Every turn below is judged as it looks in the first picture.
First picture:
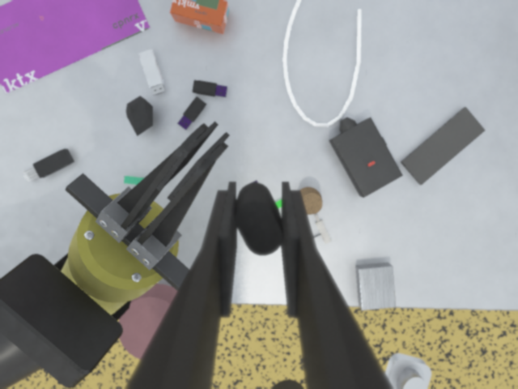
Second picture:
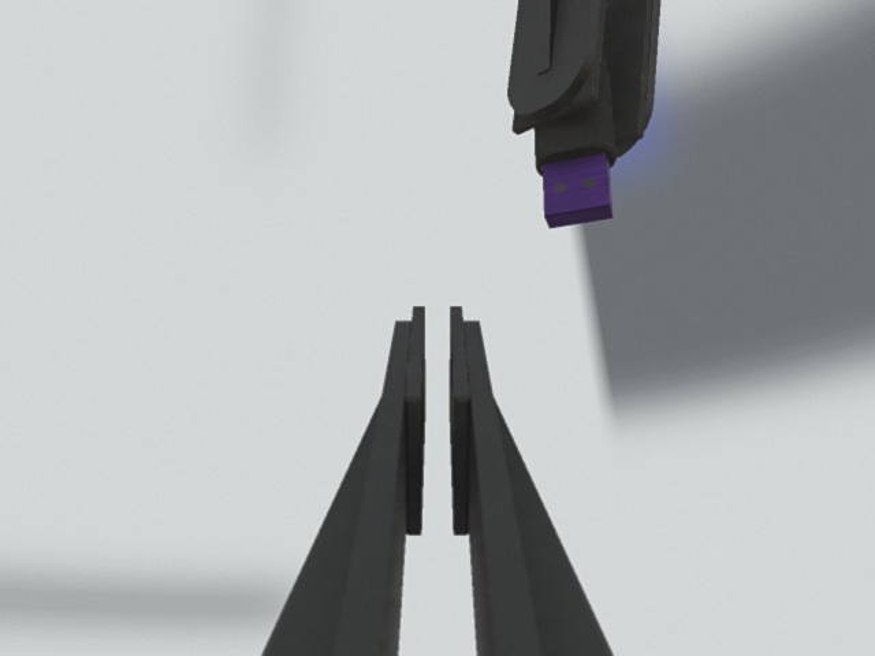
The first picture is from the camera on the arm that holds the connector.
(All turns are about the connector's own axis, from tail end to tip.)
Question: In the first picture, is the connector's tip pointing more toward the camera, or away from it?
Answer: away

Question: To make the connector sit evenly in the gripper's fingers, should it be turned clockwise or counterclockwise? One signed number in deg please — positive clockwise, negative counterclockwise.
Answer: 26

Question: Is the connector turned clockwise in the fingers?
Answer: no
